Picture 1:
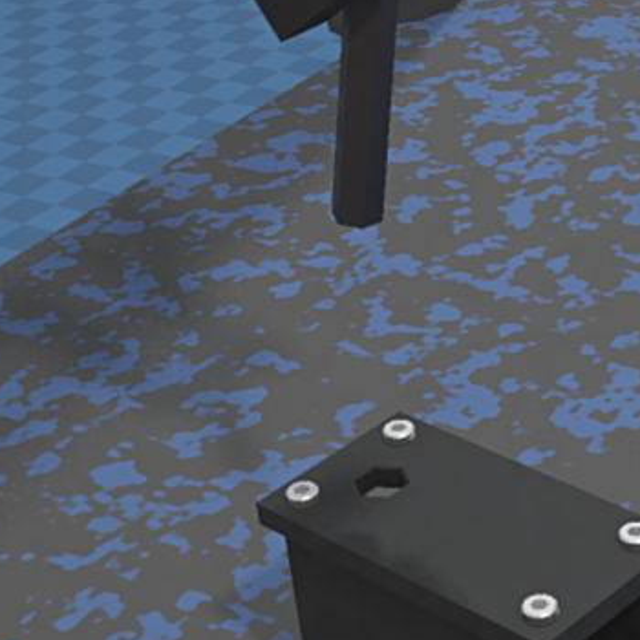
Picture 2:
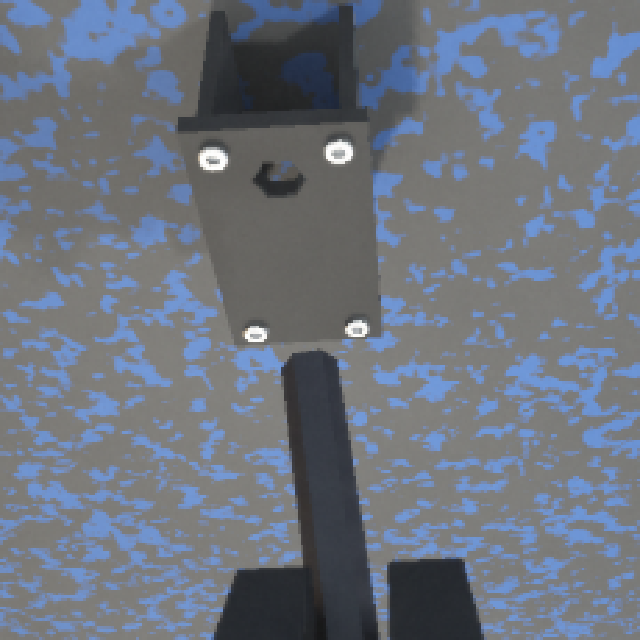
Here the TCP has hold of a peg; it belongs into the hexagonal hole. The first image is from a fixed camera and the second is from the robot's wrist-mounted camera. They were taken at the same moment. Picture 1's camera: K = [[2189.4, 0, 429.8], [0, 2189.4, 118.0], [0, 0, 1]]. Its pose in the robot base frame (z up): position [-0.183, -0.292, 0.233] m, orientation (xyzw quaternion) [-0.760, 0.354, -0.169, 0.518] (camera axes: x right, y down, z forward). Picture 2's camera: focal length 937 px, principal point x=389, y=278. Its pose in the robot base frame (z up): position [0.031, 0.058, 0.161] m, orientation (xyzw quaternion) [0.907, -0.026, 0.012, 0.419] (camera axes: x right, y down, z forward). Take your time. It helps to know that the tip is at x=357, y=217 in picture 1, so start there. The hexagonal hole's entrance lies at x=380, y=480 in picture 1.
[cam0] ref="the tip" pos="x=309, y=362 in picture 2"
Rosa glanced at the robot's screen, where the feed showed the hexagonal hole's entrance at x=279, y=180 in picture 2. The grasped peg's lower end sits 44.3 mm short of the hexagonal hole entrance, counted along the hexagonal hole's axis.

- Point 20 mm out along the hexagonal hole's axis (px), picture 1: x=365, y=375
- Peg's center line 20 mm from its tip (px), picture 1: x=364, y=102
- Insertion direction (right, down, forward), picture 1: [0.11, 0.91, 0.41]
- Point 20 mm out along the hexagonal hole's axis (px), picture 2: x=275, y=261
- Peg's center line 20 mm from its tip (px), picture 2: x=326, y=490
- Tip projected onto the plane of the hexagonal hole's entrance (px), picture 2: x=312, y=160
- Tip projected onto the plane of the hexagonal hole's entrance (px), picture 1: x=389, y=454
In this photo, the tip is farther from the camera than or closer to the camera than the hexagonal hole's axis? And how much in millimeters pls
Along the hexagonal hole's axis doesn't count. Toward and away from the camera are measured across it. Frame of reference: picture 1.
7.5 mm farther
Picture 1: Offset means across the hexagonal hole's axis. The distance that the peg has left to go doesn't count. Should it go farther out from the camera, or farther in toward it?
Farther in toward the camera, 7.5 mm.
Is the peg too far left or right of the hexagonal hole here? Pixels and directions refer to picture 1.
right
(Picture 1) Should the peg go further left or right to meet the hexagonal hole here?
left
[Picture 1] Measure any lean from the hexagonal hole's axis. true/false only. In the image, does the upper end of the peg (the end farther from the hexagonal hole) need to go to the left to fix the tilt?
true
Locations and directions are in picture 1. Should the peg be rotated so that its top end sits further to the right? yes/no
no
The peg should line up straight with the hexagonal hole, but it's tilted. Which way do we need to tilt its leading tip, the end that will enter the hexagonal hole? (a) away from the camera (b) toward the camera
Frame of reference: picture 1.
b
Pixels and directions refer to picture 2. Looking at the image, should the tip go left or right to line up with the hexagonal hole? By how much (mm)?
5.8 mm left
